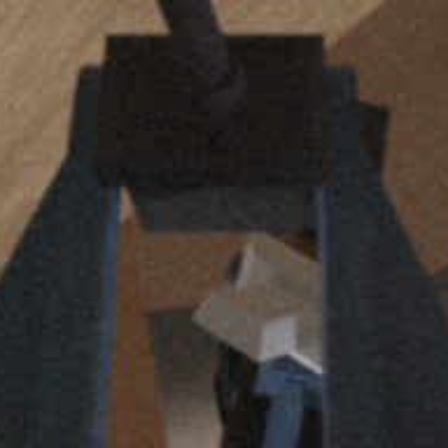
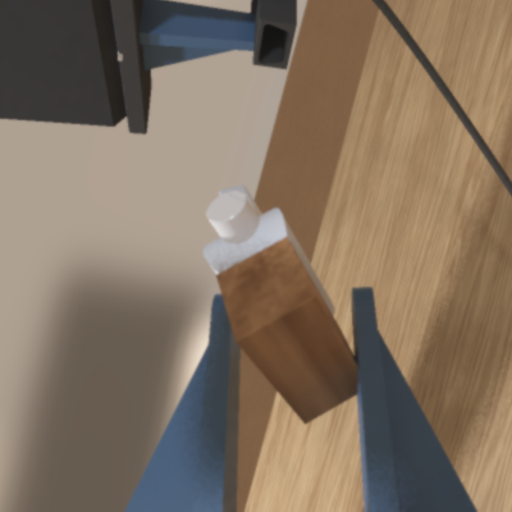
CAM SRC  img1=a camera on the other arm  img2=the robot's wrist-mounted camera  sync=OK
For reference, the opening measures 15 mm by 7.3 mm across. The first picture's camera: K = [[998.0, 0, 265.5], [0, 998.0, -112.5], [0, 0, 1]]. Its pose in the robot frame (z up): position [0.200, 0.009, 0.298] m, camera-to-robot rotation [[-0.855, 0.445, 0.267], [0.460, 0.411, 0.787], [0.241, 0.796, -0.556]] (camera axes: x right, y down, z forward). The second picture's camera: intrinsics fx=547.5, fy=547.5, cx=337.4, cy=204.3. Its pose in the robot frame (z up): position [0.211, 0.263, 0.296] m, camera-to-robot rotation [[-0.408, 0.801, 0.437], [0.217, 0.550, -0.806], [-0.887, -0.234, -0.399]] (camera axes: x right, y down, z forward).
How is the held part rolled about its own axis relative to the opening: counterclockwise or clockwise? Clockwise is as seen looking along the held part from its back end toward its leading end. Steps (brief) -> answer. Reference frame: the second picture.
Across its leading end, its midline runs from [231, 210] to [253, 199]
Matched to the opening, that would run from [230, 206] to [254, 204]
So it's rolled about 29° counterclockwise
Final answer: counterclockwise
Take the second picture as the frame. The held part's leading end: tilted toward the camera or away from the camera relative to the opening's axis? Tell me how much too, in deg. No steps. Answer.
away, 26 degrees
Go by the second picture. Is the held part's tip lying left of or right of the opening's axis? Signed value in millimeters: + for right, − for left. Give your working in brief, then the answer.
Leading end at [242, 205], opening at [273, 46]
Gap along the axis ≈ 51.3 mm
Pushed straight in, it lands at [252, 44]
Its miss has a component of 21.8 px left
Scale that way ≈ 3.64 px/mm
Offset = 21.8 / 3.64 = 6.0 mm
Final answer: -6.0
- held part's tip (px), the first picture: [230, 323]
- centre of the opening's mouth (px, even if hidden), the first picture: [224, 188]
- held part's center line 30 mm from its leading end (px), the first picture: [310, 306]
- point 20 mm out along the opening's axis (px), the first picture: [229, 232]
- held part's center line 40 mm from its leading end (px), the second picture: [294, 330]
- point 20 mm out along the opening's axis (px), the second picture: [272, 101]
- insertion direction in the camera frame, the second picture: [-0.03, -0.87, 0.50]
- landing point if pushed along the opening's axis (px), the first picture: [217, 242]
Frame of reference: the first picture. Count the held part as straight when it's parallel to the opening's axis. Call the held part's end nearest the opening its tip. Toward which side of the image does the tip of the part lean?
Left
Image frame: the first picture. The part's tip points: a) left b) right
a
